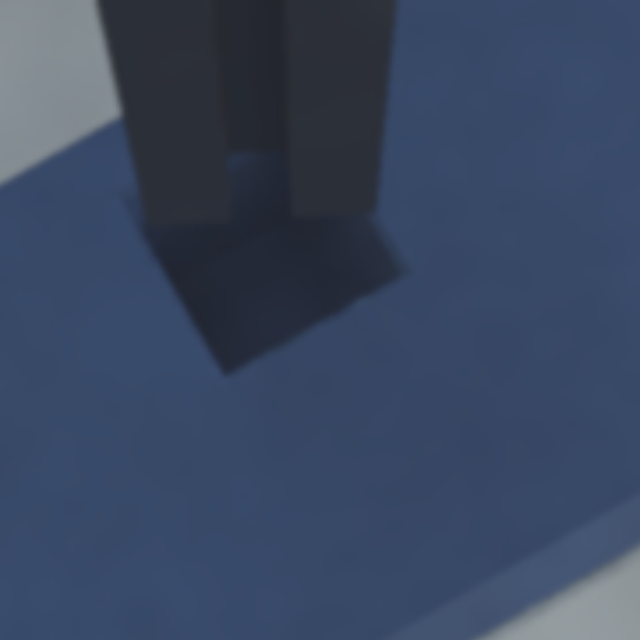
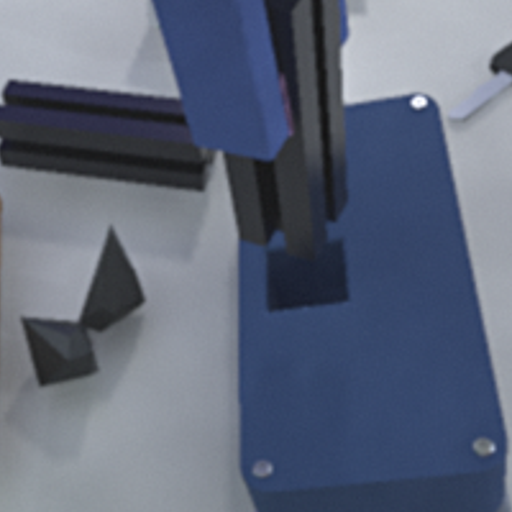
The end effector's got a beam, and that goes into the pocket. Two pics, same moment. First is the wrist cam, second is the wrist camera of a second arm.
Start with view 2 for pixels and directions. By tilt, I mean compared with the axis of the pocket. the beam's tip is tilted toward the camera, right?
no
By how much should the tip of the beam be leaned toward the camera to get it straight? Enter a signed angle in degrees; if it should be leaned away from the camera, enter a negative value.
3°
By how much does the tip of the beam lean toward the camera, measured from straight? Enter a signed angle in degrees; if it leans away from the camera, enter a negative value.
-3°
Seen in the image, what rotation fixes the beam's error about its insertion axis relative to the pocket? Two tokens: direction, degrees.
anticlockwise 27
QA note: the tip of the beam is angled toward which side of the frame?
Left
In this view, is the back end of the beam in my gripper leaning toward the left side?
No
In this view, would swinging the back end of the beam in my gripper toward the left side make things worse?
No
